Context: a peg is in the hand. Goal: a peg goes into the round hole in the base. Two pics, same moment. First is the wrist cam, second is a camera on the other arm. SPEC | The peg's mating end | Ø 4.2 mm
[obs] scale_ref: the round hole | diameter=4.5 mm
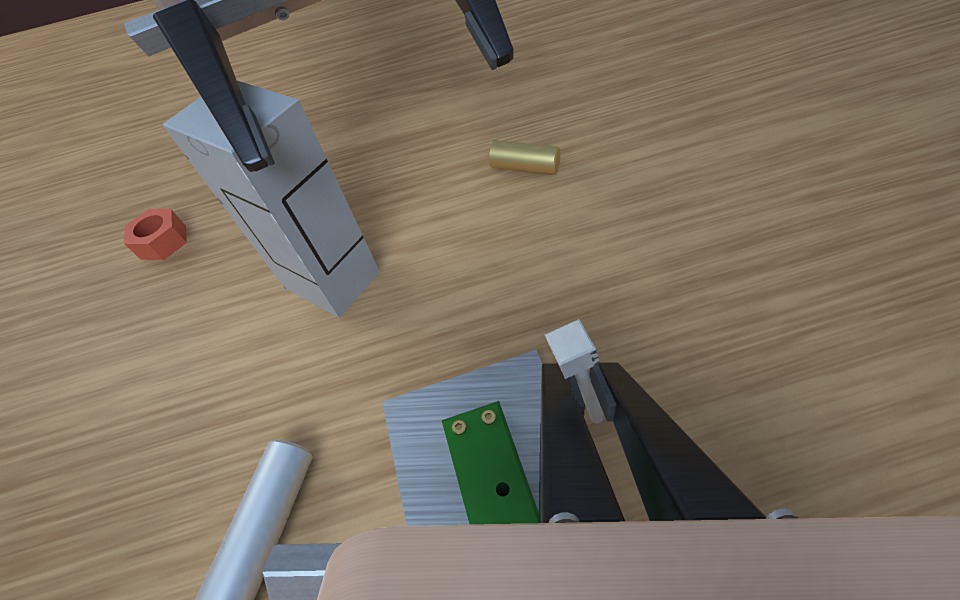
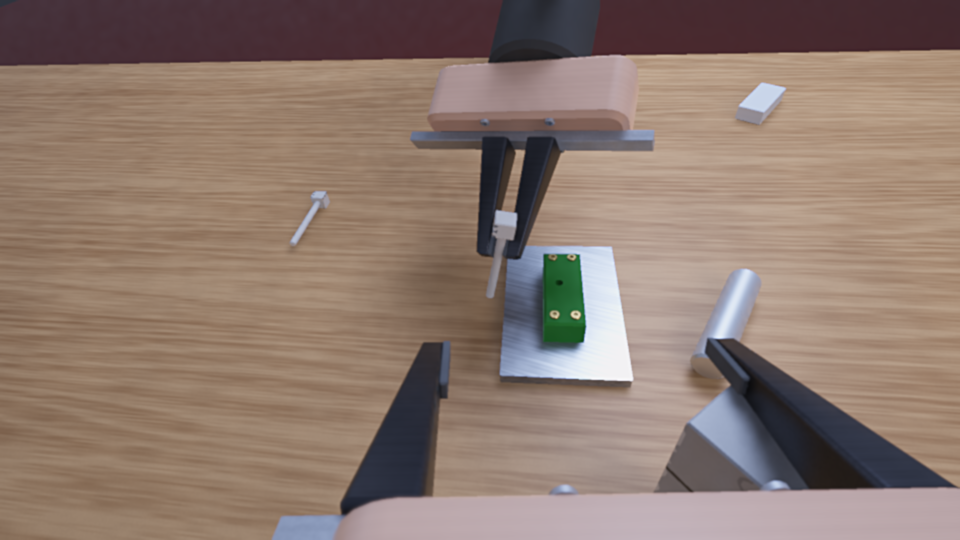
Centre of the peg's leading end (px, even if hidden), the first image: (597, 417)
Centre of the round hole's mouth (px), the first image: (502, 489)
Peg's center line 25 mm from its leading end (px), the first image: (586, 389)
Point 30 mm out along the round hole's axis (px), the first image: (492, 459)
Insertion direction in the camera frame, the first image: [0.13, 0.58, 0.80]
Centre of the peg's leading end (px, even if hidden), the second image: (489, 295)
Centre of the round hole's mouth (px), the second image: (559, 282)
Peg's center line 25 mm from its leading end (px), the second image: (496, 264)
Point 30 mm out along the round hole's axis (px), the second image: (562, 241)
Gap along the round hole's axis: 0.0 cm
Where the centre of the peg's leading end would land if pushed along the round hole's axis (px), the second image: (489, 296)
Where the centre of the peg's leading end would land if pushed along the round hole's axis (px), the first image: (597, 418)
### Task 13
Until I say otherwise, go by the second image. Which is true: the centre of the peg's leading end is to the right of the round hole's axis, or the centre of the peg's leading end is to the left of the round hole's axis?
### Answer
Left
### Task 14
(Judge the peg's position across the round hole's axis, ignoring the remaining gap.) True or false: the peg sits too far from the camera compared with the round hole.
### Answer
False
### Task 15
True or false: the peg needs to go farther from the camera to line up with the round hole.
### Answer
True
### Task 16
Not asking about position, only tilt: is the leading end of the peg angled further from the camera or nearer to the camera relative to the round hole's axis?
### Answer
Further
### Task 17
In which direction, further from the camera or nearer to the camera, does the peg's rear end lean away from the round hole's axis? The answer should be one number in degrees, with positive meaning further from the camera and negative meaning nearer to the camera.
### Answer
-2.1
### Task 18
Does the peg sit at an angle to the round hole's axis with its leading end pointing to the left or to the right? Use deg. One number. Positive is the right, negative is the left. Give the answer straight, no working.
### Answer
-10.5
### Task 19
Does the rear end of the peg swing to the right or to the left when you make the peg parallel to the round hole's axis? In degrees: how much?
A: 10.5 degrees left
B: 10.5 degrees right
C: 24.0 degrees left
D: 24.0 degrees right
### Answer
A
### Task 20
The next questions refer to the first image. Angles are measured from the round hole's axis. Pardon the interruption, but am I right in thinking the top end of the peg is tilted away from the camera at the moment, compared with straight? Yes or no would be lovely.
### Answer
No
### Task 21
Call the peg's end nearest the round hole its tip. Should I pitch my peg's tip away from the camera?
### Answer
No.
